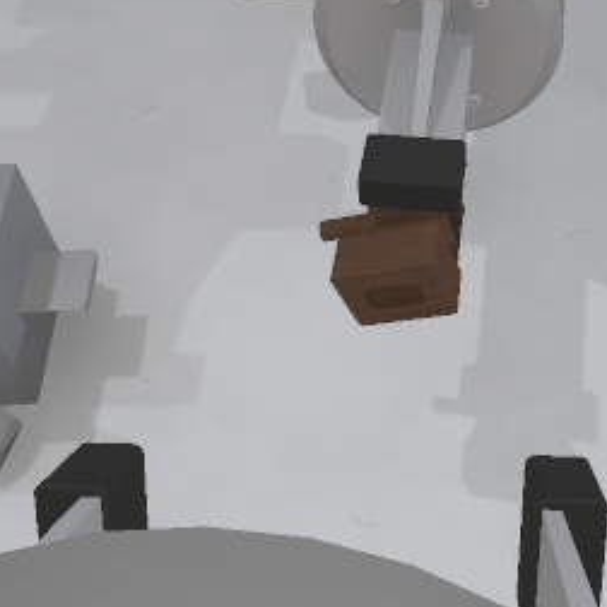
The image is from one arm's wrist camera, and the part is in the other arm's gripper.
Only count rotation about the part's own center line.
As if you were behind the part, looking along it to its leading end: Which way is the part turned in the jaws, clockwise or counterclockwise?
clockwise
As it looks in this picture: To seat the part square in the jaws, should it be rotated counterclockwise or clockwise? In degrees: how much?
19° clockwise
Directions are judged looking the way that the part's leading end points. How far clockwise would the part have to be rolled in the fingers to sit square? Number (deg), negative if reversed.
-19
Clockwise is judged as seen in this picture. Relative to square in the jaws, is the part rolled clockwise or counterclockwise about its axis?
counterclockwise
